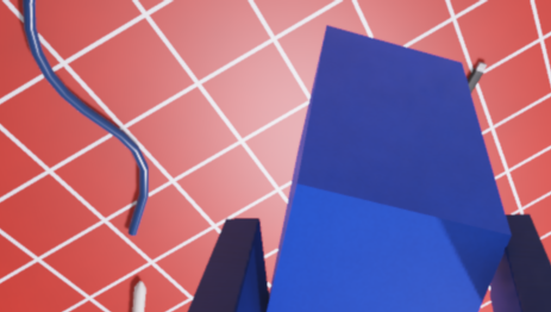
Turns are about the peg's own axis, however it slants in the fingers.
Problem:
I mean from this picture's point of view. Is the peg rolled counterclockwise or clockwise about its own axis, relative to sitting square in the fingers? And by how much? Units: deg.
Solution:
clockwise, 16.2°
